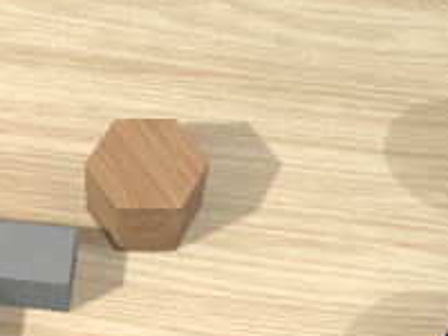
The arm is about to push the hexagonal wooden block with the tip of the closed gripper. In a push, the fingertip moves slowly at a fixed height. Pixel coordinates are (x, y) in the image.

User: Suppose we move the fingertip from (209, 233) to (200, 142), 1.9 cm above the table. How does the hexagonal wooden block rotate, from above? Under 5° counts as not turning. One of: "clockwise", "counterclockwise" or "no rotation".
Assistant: counterclockwise

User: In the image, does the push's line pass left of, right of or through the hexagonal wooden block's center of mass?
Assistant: Right of it

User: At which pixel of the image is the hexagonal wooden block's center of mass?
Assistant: (145, 185)

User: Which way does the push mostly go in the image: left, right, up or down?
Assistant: up
